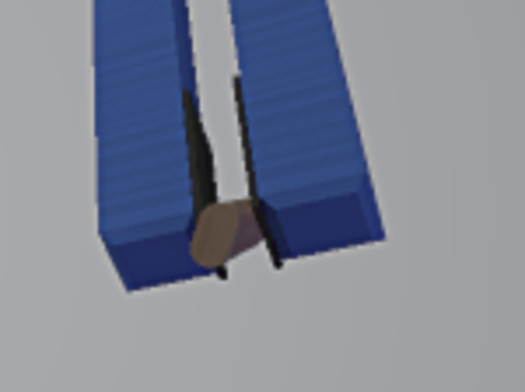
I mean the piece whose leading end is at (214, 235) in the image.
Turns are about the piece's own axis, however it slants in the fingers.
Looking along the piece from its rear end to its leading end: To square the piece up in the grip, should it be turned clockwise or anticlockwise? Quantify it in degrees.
30.0° clockwise
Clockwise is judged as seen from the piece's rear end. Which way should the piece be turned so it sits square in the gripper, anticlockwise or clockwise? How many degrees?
30.0° clockwise
